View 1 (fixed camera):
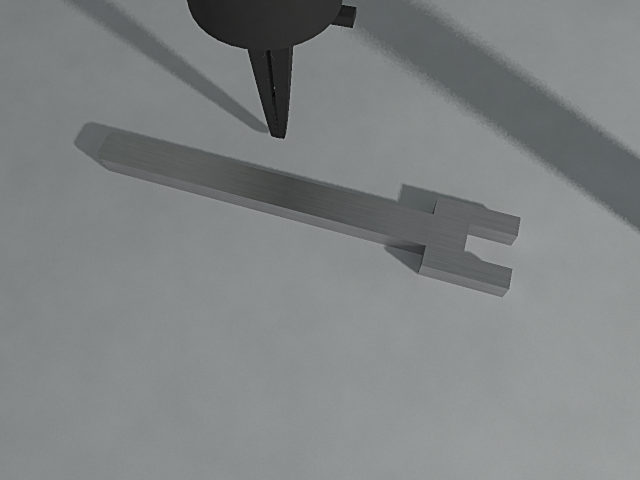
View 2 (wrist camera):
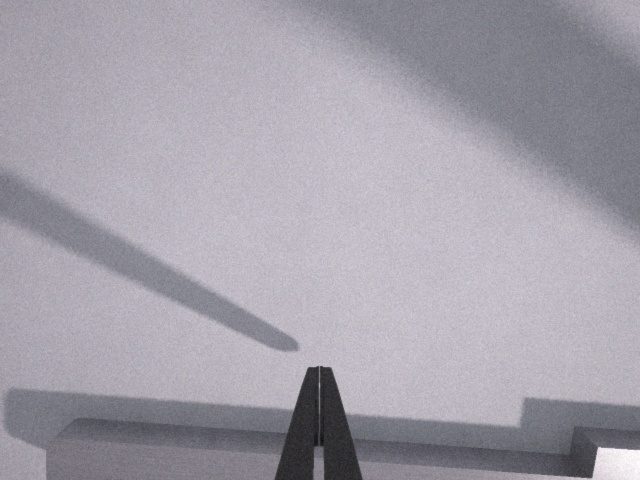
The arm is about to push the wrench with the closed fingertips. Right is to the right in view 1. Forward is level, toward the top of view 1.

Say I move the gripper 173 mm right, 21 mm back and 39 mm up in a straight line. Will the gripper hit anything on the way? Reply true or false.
false
